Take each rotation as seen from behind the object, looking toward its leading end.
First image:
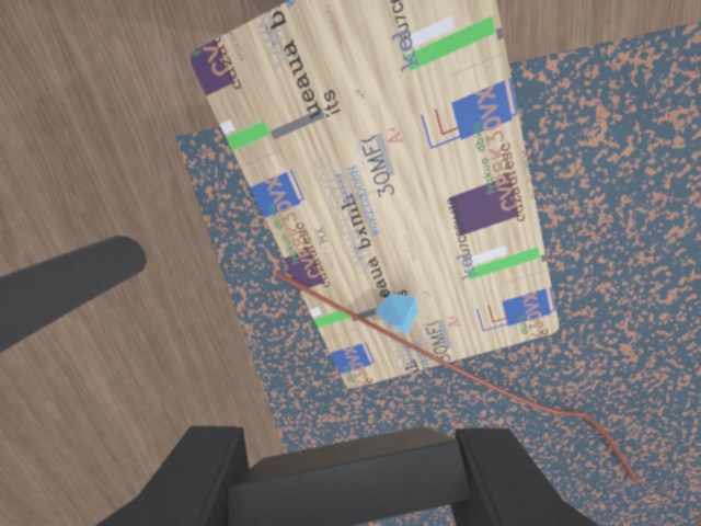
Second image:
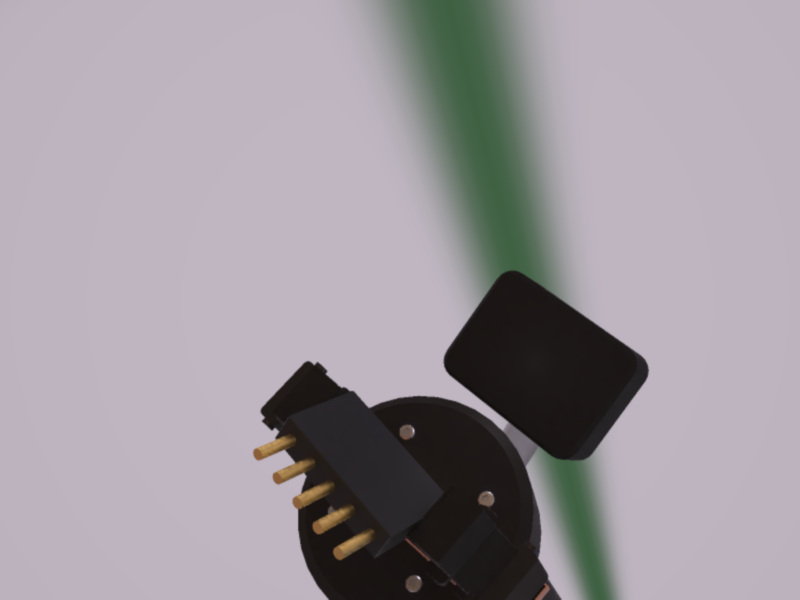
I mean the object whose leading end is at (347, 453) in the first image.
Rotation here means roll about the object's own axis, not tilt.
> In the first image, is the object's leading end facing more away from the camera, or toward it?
Away

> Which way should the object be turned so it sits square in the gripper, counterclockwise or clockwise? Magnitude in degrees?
10° clockwise

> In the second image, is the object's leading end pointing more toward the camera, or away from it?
Toward
